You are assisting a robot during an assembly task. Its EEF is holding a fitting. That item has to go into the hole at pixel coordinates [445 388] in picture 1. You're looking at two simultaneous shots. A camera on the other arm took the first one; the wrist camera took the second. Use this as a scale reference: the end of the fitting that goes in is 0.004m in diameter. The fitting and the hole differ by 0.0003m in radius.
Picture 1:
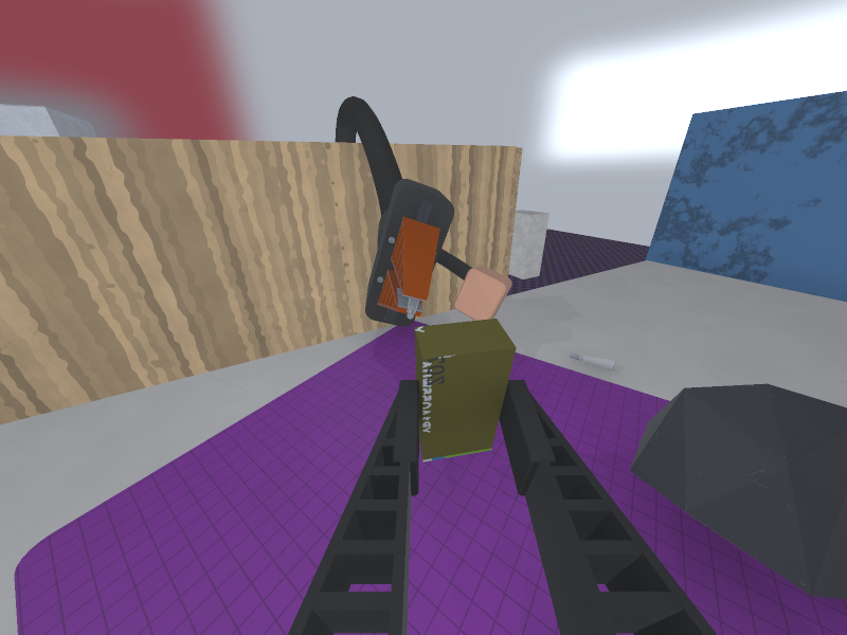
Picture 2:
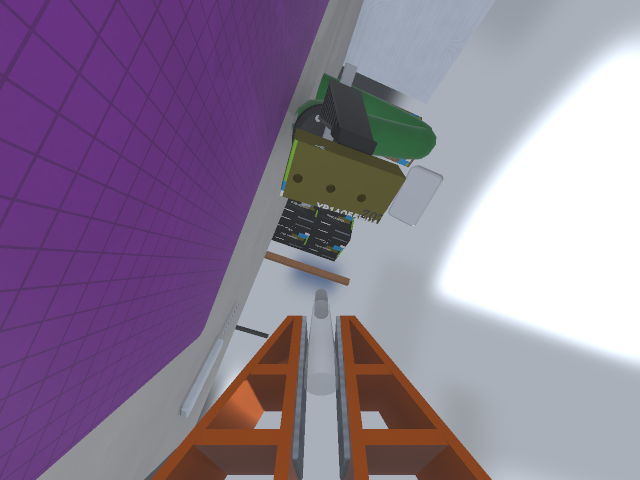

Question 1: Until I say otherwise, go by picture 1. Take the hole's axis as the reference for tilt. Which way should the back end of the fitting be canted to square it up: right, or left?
It should be canted left.
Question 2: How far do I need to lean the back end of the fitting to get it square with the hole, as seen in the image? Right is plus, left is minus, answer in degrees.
-12.3°
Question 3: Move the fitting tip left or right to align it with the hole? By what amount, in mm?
Right, 7.0 mm
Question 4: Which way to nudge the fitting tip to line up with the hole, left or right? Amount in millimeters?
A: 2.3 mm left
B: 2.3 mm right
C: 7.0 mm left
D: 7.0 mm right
D
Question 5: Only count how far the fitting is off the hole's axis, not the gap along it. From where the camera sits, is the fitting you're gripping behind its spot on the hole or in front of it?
Behind
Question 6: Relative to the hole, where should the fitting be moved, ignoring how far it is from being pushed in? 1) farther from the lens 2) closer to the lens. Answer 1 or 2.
2
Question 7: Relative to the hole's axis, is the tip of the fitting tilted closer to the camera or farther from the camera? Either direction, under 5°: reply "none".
Closer
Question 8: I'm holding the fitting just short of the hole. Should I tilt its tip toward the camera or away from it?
Away from the camera.
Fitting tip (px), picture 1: (410, 316)
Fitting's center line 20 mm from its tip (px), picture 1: (413, 301)
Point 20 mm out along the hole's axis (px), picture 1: (435, 355)
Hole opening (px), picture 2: (330, 188)
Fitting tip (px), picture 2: (321, 292)
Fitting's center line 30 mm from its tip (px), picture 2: (321, 383)
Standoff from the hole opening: 58.7 mm
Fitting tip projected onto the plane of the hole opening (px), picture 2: (318, 197)
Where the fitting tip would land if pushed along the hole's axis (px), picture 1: (430, 396)
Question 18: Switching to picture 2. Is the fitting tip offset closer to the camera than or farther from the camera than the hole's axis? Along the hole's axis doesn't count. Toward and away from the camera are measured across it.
Farther
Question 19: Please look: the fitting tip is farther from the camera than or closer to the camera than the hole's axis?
Farther
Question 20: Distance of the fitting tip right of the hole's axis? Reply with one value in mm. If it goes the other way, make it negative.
-6.2
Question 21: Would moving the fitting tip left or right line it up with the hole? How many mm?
Right, 6.2 mm
